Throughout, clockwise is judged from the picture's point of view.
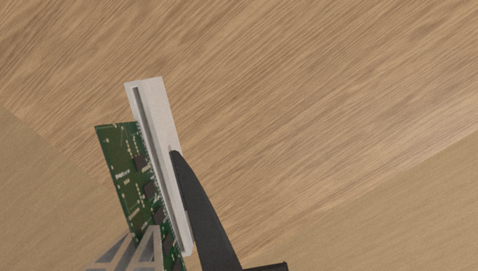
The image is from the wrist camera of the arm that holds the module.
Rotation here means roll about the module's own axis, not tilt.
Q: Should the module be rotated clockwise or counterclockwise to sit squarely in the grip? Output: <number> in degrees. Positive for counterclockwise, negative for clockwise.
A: -16

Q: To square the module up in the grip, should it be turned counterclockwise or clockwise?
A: Clockwise

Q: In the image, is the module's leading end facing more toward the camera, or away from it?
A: Away
